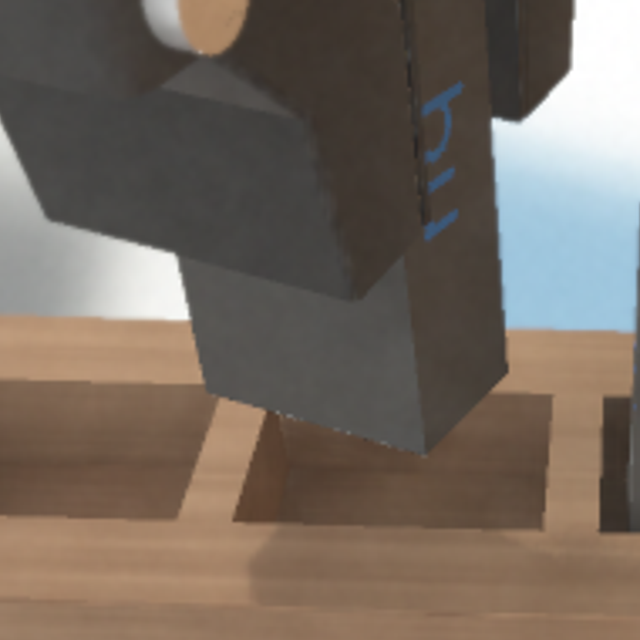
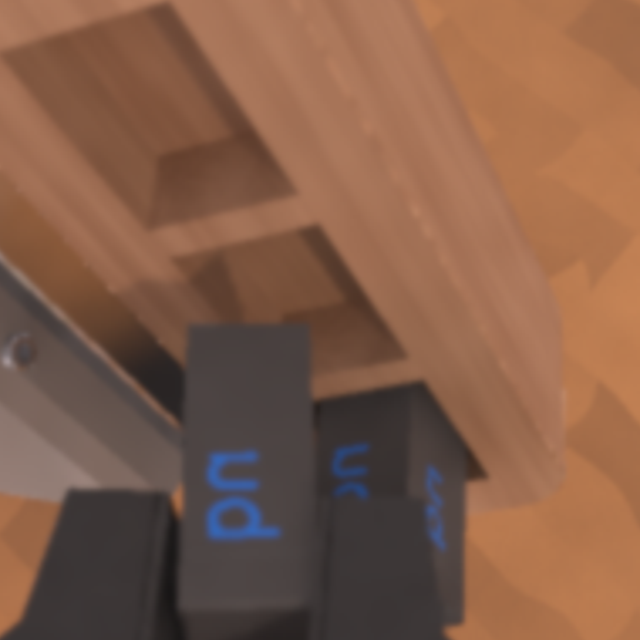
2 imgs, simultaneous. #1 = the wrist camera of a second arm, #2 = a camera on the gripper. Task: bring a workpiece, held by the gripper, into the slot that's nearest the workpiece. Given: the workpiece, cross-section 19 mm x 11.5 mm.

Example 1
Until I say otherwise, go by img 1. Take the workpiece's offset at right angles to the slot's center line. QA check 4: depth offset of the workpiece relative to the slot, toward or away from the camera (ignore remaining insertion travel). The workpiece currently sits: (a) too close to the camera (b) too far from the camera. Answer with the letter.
a

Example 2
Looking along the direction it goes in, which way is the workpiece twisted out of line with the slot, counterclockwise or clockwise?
It's twisted 25° clockwise out of line.

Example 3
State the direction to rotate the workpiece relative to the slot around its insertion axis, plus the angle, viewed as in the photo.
counterclockwise, 25°

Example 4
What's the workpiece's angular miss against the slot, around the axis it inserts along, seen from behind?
25 degrees clockwise

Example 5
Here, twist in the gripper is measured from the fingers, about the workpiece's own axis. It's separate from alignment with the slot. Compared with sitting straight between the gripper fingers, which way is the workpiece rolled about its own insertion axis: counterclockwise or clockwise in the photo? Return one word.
clockwise

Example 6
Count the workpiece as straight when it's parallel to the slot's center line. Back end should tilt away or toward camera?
toward

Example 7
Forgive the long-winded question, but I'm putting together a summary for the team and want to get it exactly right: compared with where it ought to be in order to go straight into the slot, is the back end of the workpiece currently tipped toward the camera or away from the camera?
Away

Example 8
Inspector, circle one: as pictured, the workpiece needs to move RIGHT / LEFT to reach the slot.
Right

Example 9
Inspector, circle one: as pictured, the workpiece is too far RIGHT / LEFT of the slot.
Left

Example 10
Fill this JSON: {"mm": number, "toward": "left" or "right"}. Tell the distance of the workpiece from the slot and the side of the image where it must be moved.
{"mm": 2.6, "toward": "right"}
